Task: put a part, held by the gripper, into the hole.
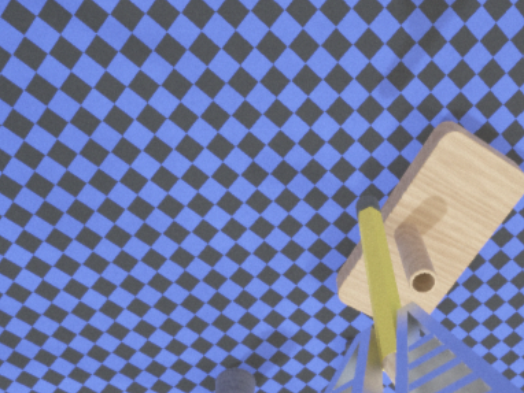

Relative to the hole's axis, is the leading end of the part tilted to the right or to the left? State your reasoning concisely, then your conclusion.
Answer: Leading end at [367, 205]
50 mm back along its center line: [382, 289]
If it were straight, that would be at [387, 283]
The difference has a component of 5.7 px to the left
At about 3.8 px/mm, that's 5.7 / 3.8 = 1.5 mm
Its rear end leans asin(1.5 / 50) = 2° that way, so its leading end points to the right
Answer: right

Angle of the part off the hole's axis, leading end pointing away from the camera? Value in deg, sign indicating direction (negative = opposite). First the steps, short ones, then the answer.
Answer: If it were straight, the part would be seen about 25° from end-on
It's seen about 26° from end-on
Its rear end leans 26 - 25 = 1° further from the camera, so its leading end points nearer to the camera
Answer: -1

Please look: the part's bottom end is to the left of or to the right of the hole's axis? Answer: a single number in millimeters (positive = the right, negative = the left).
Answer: -10.8

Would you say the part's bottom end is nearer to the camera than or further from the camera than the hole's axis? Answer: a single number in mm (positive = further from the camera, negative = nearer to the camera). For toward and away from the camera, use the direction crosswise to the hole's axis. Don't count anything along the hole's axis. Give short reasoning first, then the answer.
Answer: Leading end at [367, 205], hole at [423, 282]
Gap along the axis ≈ 7.4 mm
Pushed straight in, it lands at [364, 196]
Its miss has a component of 100.1 px nearer to the camera
Scale that way ≈ 2.5 px/mm
Offset = 100.1 / 2.5 = 40.0 mm
Answer: -40.0
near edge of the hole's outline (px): [420, 273]
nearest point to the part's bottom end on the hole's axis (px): [427, 293]
